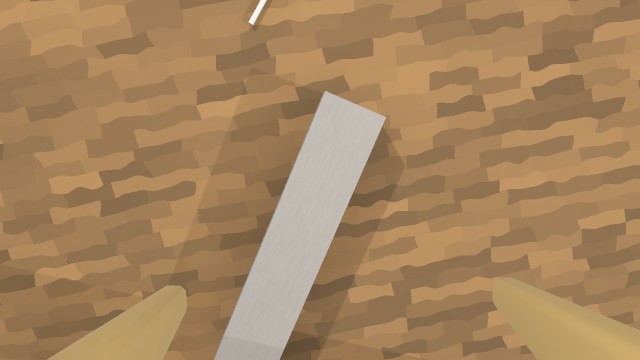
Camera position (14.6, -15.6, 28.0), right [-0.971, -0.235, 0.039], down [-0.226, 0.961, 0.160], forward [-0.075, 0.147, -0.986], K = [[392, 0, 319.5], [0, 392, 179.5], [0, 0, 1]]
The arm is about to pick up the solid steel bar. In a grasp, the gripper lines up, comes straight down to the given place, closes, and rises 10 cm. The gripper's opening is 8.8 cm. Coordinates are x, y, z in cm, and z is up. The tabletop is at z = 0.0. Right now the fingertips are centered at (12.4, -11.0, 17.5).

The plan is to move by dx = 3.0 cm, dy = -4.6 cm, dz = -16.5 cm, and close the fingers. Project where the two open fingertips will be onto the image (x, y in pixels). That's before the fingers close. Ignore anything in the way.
(227, 115) and (357, 114)

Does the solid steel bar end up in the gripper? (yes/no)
no

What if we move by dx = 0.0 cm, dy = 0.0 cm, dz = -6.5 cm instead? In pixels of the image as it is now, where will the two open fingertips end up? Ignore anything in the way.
(229, 231) and (424, 227)

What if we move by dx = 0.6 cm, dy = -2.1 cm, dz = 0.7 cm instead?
(170, 230) and (509, 224)

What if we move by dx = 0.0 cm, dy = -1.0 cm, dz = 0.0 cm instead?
(193, 264) and (503, 257)

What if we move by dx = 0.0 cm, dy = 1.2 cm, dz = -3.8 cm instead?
(210, 282) and (437, 276)

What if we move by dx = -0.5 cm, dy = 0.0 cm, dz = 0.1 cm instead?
(205, 303) and (511, 295)

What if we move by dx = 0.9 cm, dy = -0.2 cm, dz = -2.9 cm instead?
(184, 251) and (431, 246)
